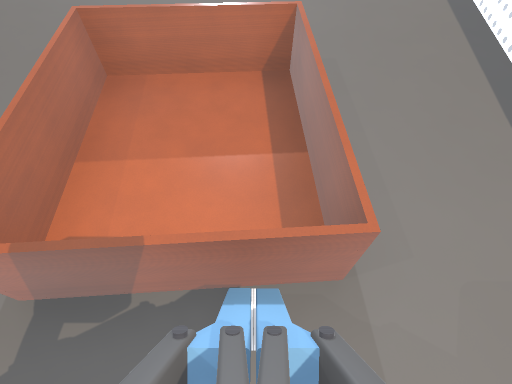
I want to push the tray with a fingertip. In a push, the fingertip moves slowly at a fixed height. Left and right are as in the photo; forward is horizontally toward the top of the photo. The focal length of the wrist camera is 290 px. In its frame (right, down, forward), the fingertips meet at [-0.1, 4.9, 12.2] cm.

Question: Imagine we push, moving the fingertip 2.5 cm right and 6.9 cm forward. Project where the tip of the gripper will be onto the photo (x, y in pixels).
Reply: [298, 178]

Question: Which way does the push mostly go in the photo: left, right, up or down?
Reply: up

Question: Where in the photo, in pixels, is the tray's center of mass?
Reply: [189, 133]

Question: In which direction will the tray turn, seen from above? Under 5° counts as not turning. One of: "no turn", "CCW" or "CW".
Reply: CCW

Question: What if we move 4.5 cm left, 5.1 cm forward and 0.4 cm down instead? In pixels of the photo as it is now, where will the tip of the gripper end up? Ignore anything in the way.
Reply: [170, 208]

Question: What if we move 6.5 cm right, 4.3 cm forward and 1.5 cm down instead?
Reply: [372, 231]
